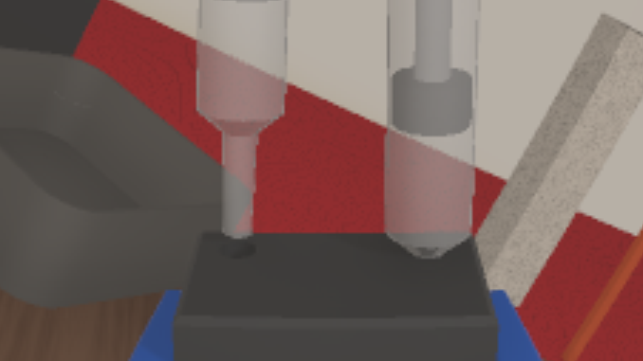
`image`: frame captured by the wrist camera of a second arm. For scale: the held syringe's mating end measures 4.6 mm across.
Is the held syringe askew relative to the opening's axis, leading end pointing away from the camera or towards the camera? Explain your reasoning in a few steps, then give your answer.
If it were straight, the held syringe would be seen about 65° from end-on
It's seen about 68° from end-on
Its rear end leans 68 - 65 = 3° away from the camera, so its leading end points towards the camera
Answer: Towards
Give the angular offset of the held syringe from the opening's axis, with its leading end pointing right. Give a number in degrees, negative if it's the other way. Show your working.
Leading end at [237, 233]
30 mm back along its center line: [243, 10]
If it were straight, that would be at [231, 13]
The difference has a component of 12.3 px right
At about 8.0 px/mm, that's 12.3 / 8.0 = 1.5 mm
Its rear end leans asin(1.5 / 30) = 3° that way, so its leading end points left
Answer: -3
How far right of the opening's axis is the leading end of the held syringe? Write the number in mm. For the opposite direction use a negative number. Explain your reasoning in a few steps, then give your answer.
Leading end at [237, 233], opening at [237, 249]
Gap along the axis ≈ 2.0 mm
Pushed straight in, it lands at [238, 246]
Its miss has a component of 0.3 px right
Scale that way ≈ 7.56 px/mm
Offset = 0.3 / 7.56 = 0.0 mm
Answer: 0.0
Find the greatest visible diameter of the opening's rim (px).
38
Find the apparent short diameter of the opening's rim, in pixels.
17
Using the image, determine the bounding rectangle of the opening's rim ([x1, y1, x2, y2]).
[218, 241, 257, 258]
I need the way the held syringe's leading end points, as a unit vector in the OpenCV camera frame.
[-0.04, 0.99, 0.10]
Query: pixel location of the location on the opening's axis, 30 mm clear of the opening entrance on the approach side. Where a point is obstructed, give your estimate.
[231, 30]
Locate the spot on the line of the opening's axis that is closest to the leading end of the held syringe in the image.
[237, 236]
